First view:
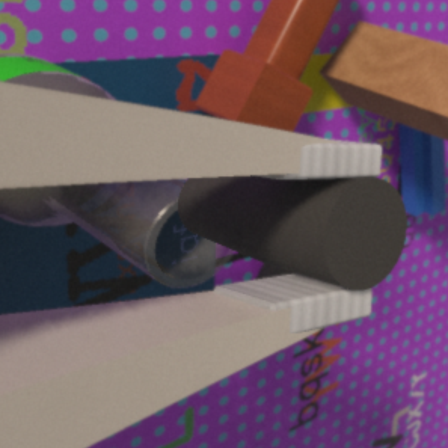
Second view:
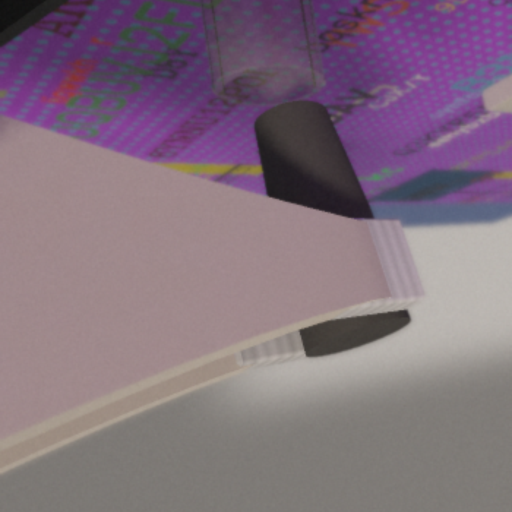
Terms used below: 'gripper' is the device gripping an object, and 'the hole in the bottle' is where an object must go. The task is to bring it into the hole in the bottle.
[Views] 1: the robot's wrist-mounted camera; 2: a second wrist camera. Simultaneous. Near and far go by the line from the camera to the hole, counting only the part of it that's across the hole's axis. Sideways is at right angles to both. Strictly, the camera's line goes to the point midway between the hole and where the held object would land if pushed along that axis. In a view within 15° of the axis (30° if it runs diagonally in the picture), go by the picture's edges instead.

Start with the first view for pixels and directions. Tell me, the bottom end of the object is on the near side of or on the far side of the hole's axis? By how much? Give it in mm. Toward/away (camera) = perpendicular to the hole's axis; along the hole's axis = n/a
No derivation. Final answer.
11.9 mm to the near side
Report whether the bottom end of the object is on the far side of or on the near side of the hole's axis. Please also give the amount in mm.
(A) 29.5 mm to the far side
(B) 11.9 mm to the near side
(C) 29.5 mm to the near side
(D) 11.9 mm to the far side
B
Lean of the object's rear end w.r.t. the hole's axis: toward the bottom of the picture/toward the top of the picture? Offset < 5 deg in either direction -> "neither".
Up
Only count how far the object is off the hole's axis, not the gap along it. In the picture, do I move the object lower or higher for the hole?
Move it lower in the picture.
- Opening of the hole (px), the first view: [196, 239]
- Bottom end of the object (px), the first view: [210, 201]
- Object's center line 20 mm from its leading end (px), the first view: [280, 215]
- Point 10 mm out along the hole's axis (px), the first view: [224, 257]
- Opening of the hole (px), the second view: [270, 87]
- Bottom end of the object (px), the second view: [291, 119]
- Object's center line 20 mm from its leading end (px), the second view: [323, 221]
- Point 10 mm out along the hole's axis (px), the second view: [277, 136]
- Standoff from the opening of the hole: 11.6 mm
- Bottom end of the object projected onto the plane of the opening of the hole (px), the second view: [281, 58]
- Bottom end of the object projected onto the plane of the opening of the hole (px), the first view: [176, 182]
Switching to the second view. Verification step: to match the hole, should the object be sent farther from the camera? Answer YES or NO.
YES
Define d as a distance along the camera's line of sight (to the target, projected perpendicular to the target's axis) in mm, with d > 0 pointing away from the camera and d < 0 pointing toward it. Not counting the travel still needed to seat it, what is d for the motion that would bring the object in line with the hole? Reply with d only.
13.8
